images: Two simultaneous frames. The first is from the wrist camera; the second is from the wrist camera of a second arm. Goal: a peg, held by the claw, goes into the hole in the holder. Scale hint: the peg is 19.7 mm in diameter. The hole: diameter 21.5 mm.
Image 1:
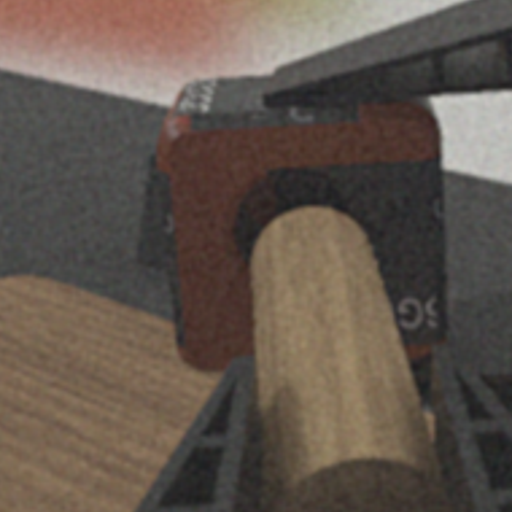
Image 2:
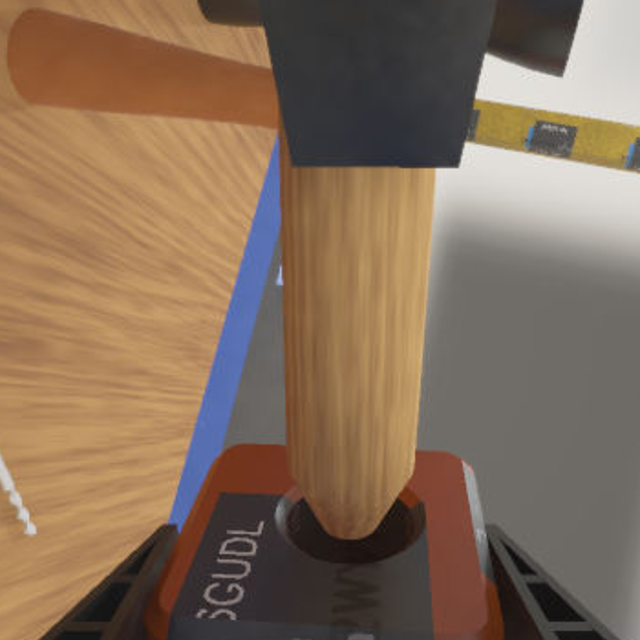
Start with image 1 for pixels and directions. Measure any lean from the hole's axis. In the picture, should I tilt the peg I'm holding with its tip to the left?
No
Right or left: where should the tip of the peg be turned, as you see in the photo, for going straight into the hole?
right
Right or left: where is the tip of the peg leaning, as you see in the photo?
left
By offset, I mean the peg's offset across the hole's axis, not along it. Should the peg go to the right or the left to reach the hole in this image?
The left
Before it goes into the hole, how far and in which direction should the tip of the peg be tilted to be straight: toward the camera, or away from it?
2° toward the camera
